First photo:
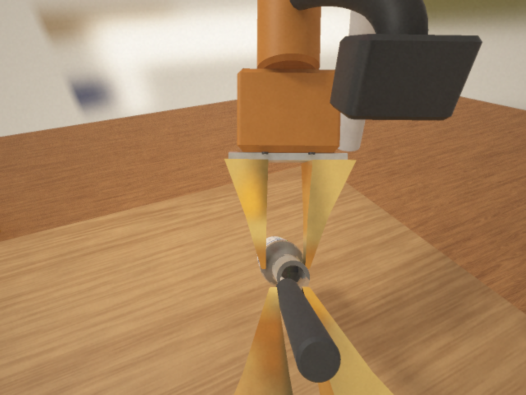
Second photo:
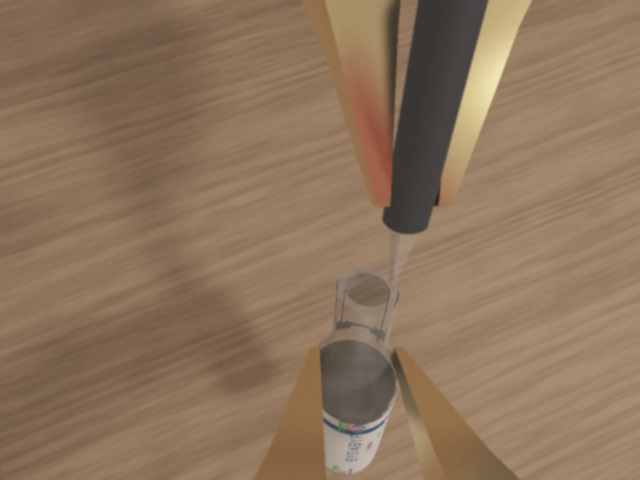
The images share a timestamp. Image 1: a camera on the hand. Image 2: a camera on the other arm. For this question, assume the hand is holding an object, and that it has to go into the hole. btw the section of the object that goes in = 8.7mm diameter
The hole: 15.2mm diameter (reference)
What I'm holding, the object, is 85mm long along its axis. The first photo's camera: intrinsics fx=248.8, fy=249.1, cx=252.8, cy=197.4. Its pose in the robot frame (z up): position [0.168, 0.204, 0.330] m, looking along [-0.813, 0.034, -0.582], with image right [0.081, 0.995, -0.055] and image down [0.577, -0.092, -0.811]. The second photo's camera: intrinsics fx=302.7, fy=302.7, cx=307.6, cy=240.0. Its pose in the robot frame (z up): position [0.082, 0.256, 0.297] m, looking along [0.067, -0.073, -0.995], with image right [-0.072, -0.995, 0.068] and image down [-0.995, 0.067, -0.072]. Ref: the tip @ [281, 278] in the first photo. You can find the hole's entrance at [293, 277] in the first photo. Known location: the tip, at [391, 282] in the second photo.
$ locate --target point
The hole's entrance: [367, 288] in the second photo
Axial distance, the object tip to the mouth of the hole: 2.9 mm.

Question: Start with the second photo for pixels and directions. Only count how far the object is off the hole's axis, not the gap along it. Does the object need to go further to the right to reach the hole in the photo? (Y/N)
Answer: N
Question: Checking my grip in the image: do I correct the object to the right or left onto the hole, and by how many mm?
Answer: Left, 7.3 mm
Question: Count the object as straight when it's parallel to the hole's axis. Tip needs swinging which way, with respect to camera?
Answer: Away from the camera.
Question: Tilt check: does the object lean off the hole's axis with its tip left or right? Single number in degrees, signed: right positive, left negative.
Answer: 1
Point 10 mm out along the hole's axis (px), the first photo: [296, 281]
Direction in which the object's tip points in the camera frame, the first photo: [-0.01, 0.05, 1.00]
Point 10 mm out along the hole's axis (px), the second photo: [371, 266]
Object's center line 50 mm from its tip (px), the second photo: [425, 125]
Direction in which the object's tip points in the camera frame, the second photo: [-0.01, 0.83, 0.56]
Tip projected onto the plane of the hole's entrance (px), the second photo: [390, 289]
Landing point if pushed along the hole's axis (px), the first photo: [281, 277]
